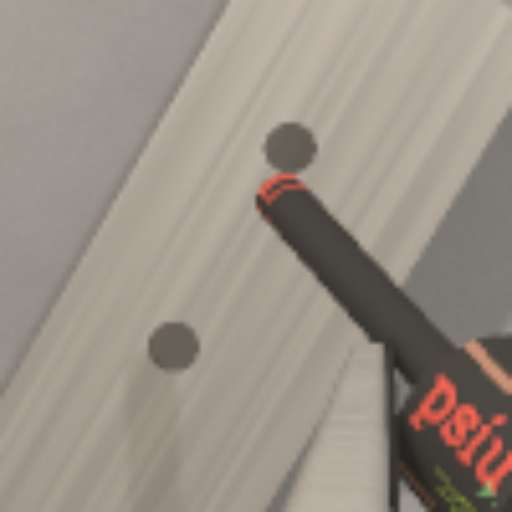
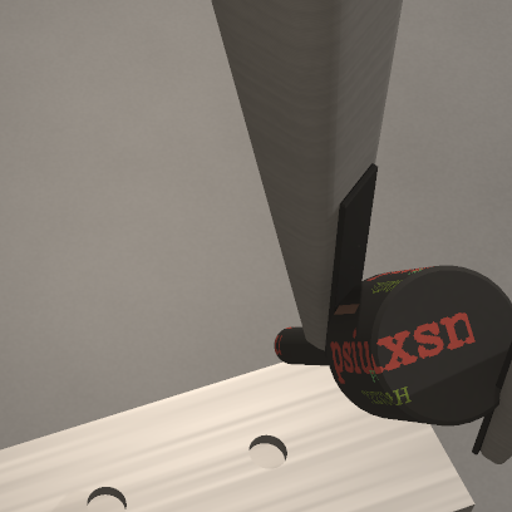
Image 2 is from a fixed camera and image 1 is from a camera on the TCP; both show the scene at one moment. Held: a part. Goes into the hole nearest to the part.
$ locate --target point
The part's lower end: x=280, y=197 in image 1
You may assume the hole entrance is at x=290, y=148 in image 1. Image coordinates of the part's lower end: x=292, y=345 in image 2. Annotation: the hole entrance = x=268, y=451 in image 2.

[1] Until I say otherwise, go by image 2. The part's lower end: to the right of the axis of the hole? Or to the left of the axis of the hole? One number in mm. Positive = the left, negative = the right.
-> 0.6
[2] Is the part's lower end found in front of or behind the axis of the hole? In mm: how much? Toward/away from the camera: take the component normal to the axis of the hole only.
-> In front, 1.3 mm
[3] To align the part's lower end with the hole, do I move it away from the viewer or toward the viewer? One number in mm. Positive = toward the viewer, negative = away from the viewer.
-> -1.3
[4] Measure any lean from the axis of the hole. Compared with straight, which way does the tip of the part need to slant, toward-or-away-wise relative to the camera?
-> Toward the camera
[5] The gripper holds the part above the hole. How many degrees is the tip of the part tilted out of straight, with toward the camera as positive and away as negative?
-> -30°
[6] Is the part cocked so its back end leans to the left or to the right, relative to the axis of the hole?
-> Right
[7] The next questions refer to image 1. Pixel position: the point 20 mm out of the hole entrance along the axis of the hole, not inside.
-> x=284, y=168
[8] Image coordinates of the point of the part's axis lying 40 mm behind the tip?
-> x=478, y=417
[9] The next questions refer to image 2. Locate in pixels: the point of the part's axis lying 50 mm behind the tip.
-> x=429, y=345
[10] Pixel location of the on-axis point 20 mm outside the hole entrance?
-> x=287, y=381
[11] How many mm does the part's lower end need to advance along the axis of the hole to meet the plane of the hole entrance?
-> 30.8 mm
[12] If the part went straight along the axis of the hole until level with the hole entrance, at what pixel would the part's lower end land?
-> x=262, y=458
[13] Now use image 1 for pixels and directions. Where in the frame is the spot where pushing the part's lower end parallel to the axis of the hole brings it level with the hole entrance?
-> x=290, y=161
